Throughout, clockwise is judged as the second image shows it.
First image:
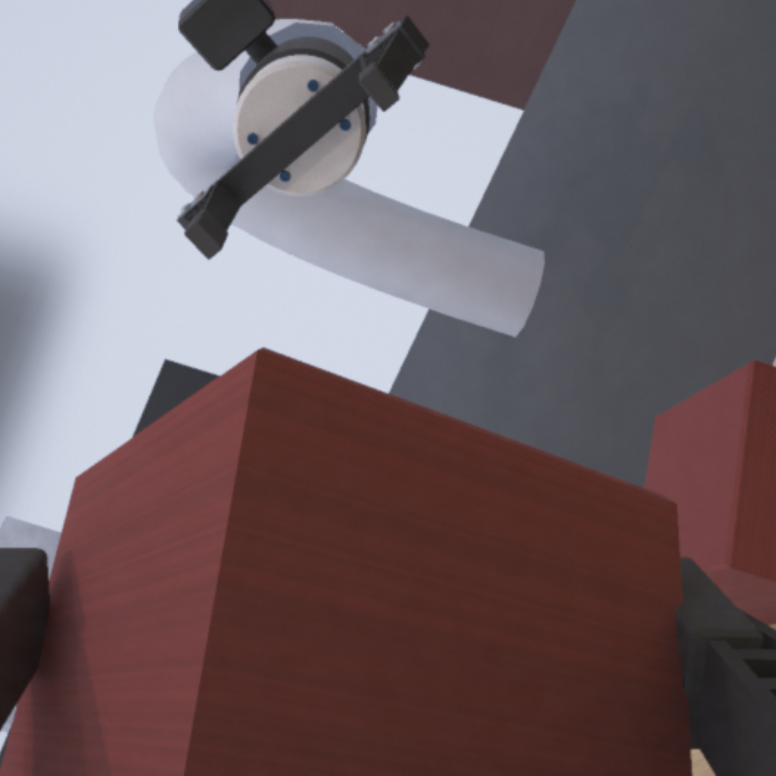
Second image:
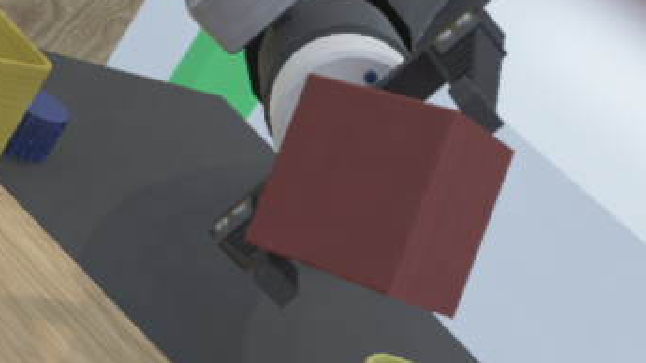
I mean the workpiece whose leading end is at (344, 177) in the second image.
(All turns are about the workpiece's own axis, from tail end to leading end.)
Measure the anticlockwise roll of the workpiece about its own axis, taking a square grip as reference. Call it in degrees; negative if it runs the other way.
32
